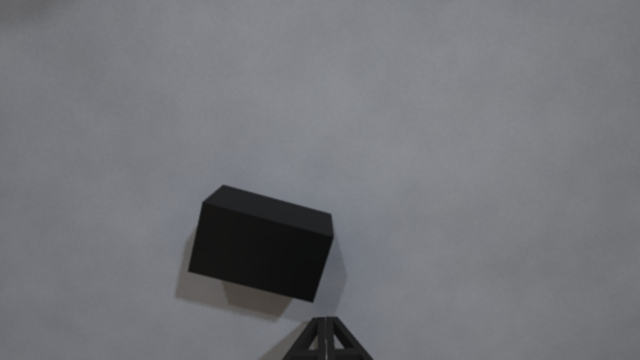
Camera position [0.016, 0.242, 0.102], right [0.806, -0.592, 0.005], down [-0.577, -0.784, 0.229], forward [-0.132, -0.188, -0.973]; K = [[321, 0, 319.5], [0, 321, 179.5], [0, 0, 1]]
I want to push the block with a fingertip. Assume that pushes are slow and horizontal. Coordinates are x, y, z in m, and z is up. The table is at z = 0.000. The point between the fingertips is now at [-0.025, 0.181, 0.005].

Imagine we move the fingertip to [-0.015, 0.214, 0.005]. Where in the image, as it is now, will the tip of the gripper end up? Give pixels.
[291, 236]

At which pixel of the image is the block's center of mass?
[265, 240]

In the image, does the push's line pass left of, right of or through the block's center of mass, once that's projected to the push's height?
Right of it

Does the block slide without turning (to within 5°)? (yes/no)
no

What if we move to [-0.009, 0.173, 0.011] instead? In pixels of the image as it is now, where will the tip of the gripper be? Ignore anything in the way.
[381, 327]
